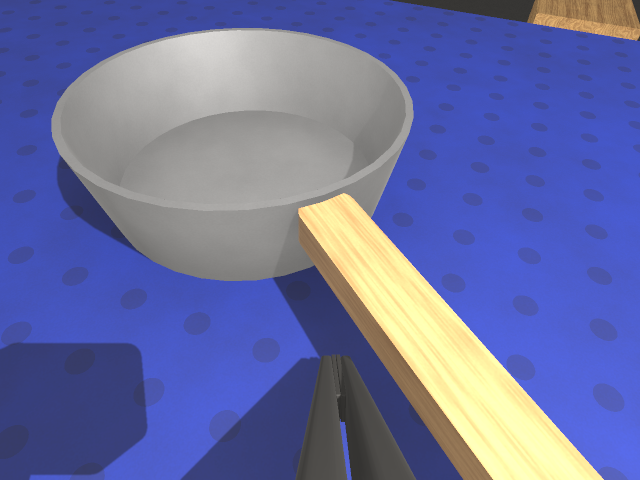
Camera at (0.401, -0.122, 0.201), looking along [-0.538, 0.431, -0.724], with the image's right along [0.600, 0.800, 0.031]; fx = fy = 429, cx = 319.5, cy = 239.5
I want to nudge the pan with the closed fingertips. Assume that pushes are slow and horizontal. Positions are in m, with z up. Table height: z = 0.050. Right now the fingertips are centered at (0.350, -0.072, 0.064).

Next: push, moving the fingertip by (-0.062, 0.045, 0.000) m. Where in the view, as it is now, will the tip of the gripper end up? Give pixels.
(328, 214)

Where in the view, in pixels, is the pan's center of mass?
(252, 161)

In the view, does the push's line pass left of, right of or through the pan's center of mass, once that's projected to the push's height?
Right of it

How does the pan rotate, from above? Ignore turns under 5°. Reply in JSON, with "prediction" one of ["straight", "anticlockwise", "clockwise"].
{"prediction": "anticlockwise"}

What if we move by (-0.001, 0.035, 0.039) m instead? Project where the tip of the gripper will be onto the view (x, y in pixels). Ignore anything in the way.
(427, 244)

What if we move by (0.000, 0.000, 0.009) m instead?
(336, 352)

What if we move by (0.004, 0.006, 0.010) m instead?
(358, 349)
